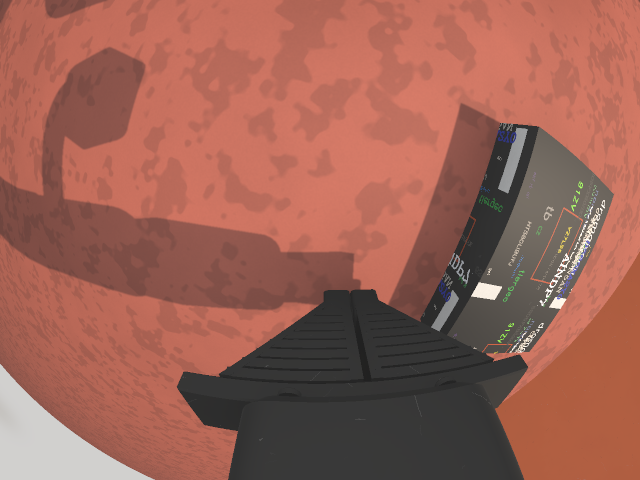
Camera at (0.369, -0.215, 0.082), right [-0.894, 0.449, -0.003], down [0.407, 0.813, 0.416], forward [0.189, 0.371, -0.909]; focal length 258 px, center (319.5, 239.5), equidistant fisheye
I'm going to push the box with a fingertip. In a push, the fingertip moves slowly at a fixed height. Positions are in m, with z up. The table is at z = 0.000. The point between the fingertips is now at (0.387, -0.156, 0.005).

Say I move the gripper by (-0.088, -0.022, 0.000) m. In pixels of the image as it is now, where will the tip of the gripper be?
(533, 158)

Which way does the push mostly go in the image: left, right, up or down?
right

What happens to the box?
It slides, and turns clockwise by about 30° (seen from above).
